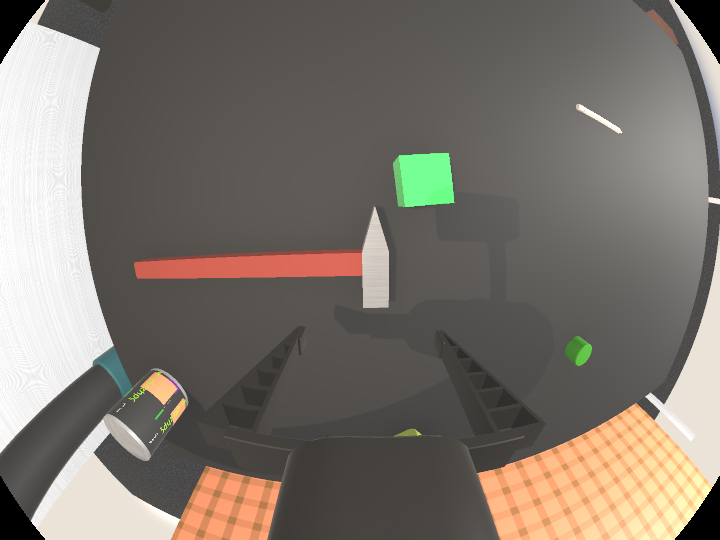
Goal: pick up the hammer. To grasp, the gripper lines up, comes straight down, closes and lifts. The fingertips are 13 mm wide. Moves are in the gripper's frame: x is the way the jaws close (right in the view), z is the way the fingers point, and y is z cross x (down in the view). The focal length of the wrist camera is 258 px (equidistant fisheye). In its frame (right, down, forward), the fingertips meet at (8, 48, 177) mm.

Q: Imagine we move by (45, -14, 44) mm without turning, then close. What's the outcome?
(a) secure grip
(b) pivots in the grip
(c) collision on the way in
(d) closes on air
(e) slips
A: c

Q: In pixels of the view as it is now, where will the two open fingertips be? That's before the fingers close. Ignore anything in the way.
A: (369, 297) and (471, 299)

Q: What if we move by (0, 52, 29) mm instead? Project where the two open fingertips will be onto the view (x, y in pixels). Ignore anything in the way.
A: (315, 368) and (417, 370)
